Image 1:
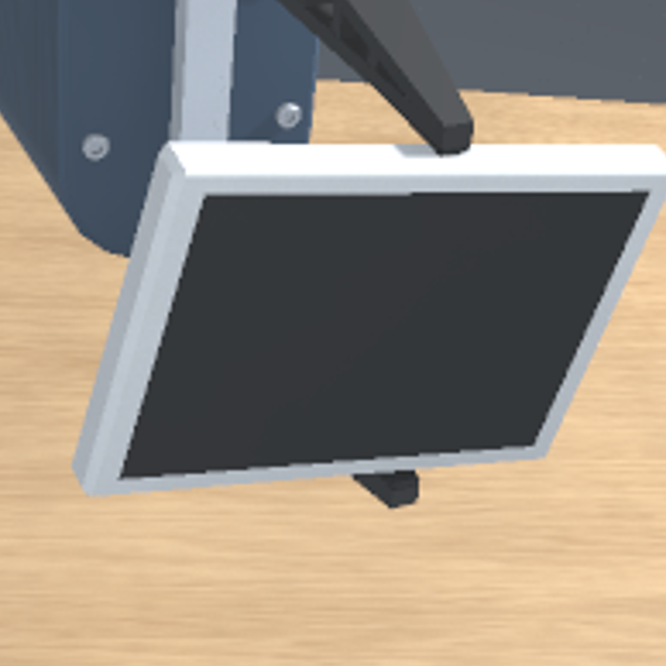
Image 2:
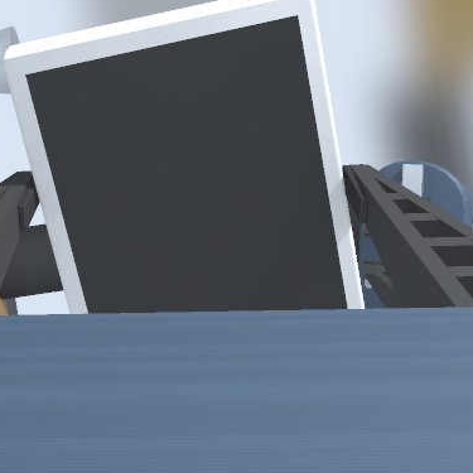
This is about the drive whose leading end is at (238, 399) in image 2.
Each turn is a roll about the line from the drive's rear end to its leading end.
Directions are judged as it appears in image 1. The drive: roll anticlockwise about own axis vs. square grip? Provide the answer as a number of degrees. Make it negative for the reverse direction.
-5
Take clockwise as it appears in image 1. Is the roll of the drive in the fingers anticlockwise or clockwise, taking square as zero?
Clockwise
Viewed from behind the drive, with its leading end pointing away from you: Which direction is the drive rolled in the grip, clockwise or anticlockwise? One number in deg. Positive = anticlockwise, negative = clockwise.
5
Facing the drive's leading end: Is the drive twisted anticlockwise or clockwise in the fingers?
Clockwise
